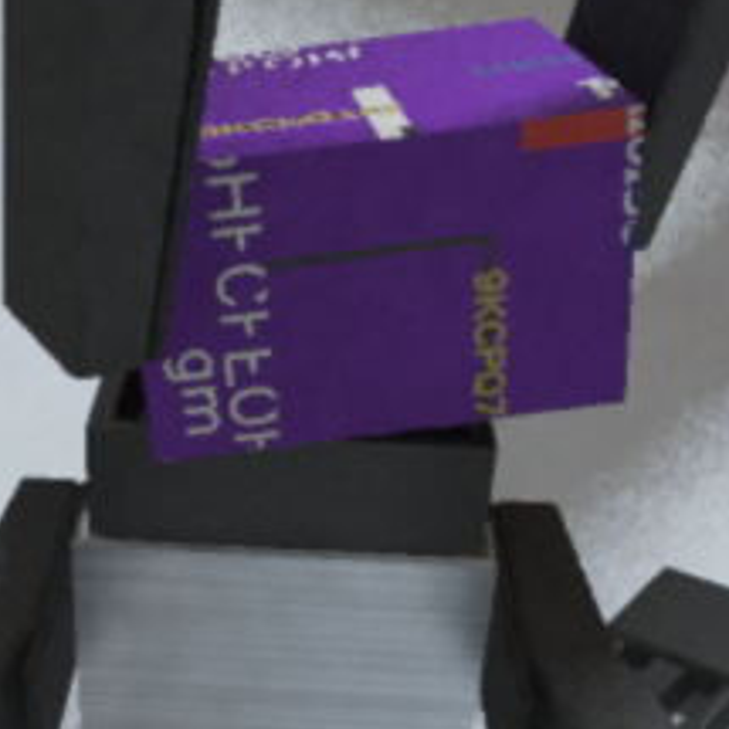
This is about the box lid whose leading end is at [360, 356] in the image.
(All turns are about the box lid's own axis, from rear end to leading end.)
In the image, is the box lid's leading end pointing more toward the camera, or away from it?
Away
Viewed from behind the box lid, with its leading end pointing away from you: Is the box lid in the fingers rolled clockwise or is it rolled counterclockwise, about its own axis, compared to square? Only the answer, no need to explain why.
Clockwise
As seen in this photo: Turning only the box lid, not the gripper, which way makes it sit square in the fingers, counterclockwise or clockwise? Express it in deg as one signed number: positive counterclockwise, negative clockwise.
31
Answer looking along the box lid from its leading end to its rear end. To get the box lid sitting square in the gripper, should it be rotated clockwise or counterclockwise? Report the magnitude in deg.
Clockwise, 31°
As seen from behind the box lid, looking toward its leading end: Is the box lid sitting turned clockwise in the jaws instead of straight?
Yes
